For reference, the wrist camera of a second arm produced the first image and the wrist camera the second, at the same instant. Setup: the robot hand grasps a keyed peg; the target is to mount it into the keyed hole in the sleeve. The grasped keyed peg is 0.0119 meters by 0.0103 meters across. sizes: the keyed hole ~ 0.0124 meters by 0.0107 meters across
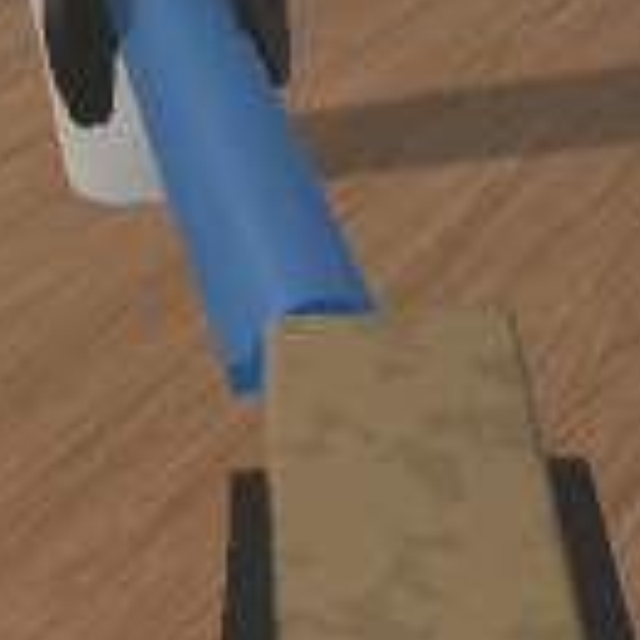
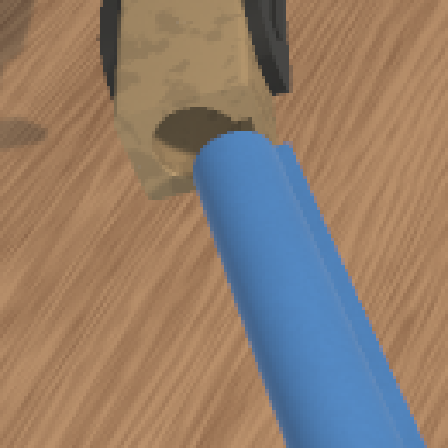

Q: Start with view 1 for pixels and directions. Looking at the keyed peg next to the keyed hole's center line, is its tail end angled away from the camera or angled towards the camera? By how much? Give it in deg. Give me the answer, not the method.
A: 1° away
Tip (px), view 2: [235, 166]
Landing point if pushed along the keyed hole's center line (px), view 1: [325, 403]
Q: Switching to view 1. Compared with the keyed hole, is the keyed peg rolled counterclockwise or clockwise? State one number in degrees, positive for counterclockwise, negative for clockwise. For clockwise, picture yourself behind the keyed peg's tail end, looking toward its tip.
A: -7
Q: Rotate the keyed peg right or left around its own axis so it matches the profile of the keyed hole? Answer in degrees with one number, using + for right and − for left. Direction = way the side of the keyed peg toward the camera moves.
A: +7
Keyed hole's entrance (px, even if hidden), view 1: [389, 393]
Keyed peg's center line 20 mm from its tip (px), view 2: [279, 281]
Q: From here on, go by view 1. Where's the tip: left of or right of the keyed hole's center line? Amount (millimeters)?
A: 4.4 mm left
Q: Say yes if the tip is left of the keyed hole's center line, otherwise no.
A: Yes
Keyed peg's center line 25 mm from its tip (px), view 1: [252, 190]
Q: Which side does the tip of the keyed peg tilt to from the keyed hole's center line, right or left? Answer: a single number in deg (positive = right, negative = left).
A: +11
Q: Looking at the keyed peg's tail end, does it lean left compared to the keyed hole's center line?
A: Yes
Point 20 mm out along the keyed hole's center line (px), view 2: [200, 260]
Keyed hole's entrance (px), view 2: [197, 144]
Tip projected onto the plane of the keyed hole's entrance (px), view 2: [233, 139]
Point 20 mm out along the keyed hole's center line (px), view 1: [371, 236]
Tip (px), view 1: [322, 359]
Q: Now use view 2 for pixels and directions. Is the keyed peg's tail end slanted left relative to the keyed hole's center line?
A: No
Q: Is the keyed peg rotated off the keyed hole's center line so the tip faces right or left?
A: Left
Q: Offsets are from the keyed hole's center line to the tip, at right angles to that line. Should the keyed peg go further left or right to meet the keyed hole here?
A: left
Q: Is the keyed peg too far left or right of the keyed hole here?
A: right
